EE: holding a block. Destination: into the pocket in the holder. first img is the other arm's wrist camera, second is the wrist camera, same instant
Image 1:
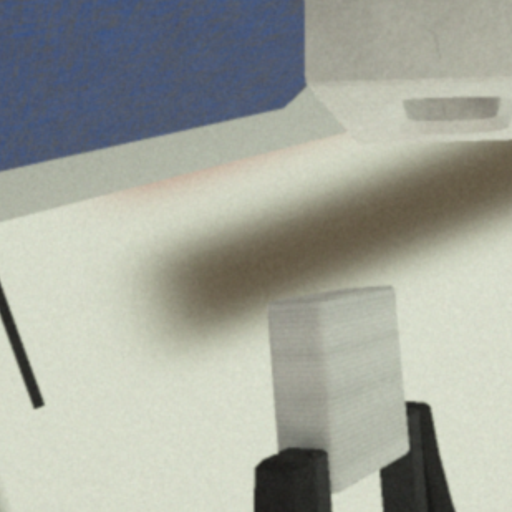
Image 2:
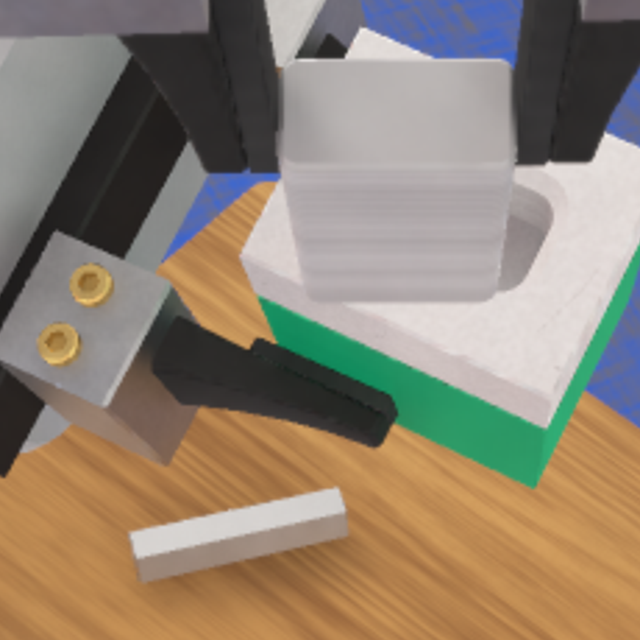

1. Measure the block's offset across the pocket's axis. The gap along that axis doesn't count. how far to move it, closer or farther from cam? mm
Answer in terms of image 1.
closer, 4 mm
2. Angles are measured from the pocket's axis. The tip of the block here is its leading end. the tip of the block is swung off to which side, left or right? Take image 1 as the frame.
left
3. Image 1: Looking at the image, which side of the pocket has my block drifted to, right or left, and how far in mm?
Left, 14 mm
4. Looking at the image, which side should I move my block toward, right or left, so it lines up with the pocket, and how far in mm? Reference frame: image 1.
Right, 14 mm
